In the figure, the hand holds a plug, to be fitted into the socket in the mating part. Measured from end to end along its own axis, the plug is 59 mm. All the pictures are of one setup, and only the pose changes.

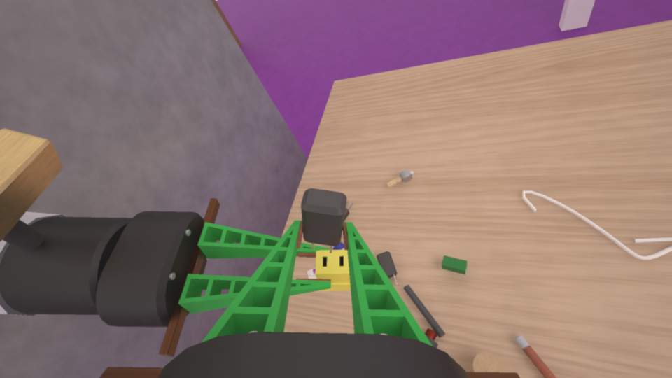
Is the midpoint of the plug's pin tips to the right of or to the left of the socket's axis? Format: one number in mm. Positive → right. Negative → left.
-5
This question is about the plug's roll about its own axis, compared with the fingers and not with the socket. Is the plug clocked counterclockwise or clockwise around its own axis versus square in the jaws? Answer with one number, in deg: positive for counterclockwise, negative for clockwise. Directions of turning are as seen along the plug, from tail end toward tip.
-7
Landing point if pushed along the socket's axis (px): [325, 260]

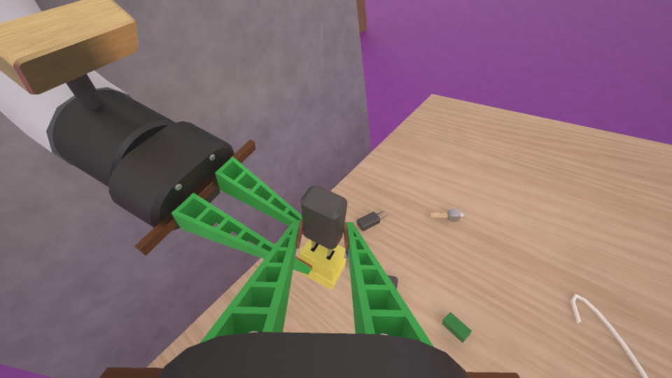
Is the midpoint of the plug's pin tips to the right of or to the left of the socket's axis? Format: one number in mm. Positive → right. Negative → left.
0
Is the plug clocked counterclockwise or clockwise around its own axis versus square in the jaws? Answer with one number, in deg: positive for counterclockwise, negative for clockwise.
-28
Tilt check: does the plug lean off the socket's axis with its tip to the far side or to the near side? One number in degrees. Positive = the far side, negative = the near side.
0
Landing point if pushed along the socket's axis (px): [322, 250]

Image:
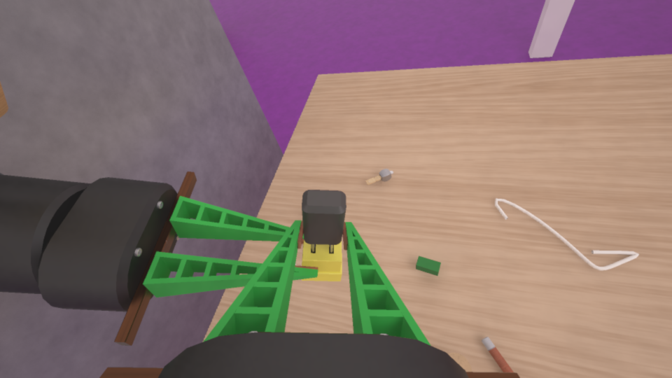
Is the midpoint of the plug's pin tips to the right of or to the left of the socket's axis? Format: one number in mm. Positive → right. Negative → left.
0
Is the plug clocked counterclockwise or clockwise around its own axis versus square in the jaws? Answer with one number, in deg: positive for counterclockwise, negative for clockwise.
0
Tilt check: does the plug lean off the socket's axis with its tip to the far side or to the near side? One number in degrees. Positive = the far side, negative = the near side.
0
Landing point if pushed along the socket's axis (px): [322, 248]
